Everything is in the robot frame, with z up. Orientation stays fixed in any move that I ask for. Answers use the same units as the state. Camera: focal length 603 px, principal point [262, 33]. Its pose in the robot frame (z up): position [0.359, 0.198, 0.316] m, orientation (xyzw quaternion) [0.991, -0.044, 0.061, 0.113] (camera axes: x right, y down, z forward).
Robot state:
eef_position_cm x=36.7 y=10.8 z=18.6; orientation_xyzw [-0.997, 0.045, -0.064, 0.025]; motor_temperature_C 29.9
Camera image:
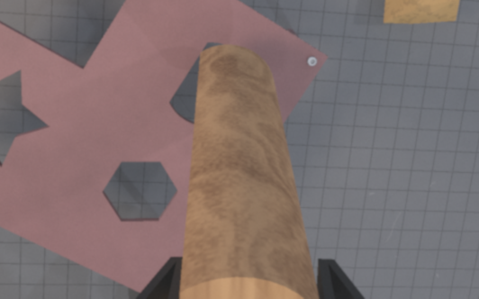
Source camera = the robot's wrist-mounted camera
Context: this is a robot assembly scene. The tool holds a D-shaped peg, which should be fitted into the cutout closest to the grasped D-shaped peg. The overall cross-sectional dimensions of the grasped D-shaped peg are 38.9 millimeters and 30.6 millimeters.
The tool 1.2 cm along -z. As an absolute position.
x=36.7 y=10.8 z=17.4
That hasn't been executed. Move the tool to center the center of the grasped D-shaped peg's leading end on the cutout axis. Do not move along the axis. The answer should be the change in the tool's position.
x=-0.7 y=-0.4 z=0.0
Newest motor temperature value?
29.9 C
